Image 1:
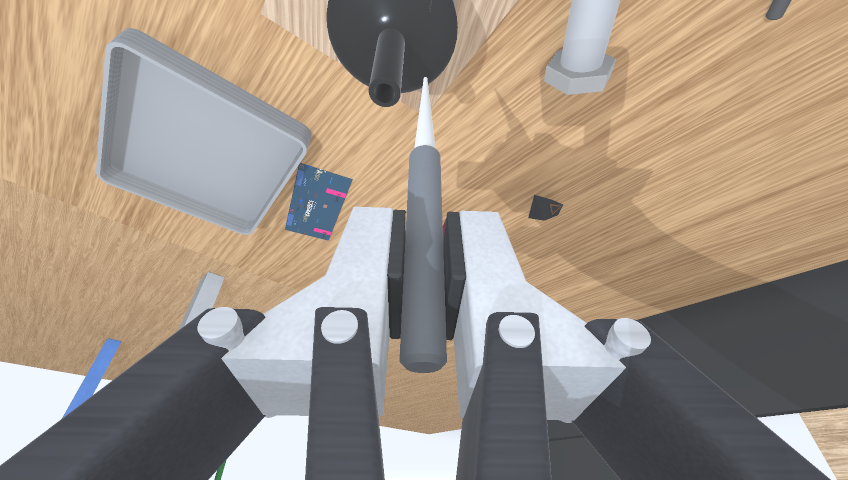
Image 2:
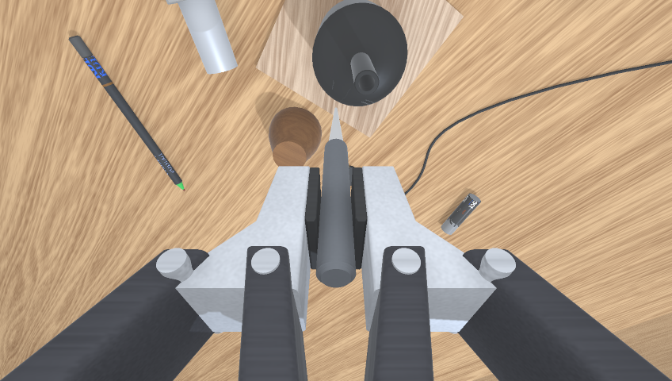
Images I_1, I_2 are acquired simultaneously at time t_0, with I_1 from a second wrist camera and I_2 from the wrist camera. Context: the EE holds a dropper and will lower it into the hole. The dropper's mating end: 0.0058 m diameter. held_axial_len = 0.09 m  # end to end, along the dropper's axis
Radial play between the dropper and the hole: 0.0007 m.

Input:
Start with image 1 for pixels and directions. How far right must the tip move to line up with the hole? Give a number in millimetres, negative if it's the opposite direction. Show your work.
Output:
Tip at (425, 78), hole at (384, 93)
Gap along the axis ≈ 6.4 mm
Pushed straight in, it lands at (425, 68)
Its miss has a component of 39.1 px right
Scale that way ≈ 2.98 px/mm
Offset = 39.1 / 2.98 = 13.1 mm
Final answer: -13.1
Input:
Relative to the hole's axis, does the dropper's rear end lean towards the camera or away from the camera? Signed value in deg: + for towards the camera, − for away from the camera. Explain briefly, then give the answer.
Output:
Tip at (425, 78)
50 mm back along its center line: (424, 191)
If it were straight, that would be at (424, 191)
The difference has a component of 0.0 px away from the camera
At about 3.09 px/mm, that's 0.0 / 3.09 = 0.0 mm
Its rear end leans asin(0.0 / 50) = 0° that way
Final answer: 0
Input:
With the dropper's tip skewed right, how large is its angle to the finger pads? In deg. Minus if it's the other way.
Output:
0
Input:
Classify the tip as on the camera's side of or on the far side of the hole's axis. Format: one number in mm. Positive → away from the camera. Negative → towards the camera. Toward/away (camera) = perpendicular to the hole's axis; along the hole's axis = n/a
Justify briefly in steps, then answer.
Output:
Image 1: tip at (425, 78), hole at (384, 93)
Image 2: tip at (335, 108), hole at (366, 83)
Let g be the gap along the axis, d the offset away from image 1's camera, and s the offset to the right in image 1
s ≈ 13.1 mm
In image 1 it looks -6.6 mm out along the axis: 0.52 g + 0.85 d - 0.08 s = -6.6
In image 2 it looks 5.6 mm out along the axis: 0.29 g - 0.87 d - 0.4 s = 5.6
Solving: g = 6.3 mm, d = -10.4 mm
Final answer: -10.4
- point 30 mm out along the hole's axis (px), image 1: (377, 148)
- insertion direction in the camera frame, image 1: [0.01, -0.80, 0.60]
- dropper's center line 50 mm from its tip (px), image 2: (335, 167)
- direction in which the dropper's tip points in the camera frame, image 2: [0.00, -0.60, 0.80]
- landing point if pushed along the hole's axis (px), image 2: (335, 103)
